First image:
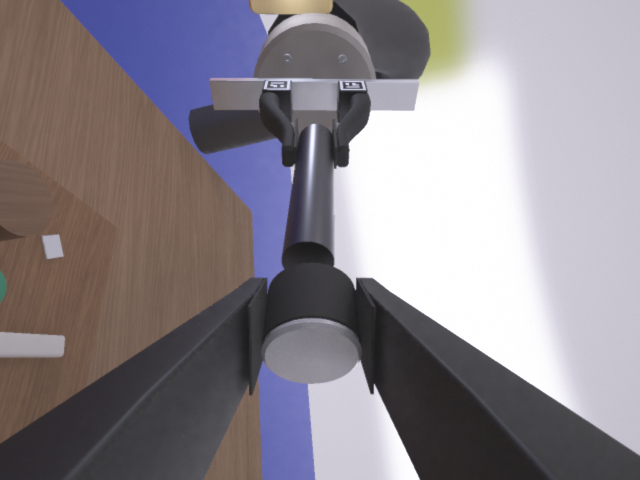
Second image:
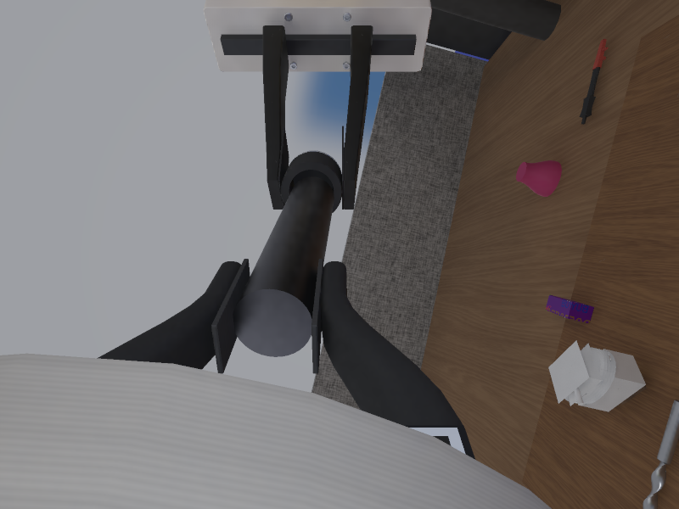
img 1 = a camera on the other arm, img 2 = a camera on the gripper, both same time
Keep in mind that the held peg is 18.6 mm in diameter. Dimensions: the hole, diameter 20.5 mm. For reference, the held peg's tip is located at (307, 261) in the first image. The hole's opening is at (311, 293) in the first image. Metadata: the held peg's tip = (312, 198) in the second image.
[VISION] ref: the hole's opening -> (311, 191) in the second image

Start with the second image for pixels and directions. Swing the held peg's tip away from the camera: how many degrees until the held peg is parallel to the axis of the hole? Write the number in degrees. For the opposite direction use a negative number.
+1

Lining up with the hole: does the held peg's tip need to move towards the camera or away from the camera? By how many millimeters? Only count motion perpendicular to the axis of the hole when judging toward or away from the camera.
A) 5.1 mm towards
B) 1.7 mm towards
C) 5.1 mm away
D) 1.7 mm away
D

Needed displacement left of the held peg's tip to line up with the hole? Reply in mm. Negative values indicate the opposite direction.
+1.0

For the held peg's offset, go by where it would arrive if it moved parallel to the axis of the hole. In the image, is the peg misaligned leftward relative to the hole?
No

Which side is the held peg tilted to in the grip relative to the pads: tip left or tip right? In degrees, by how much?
right, 2°
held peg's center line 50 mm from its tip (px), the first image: (313, 186)
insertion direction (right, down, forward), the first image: [0.01, 0.63, -0.77]
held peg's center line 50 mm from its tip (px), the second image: (297, 244)
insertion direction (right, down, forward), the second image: [0.00, -0.43, 0.90]
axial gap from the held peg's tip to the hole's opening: 13.9 mm
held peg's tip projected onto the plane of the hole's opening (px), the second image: (314, 188)
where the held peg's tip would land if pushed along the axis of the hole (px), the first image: (307, 290)
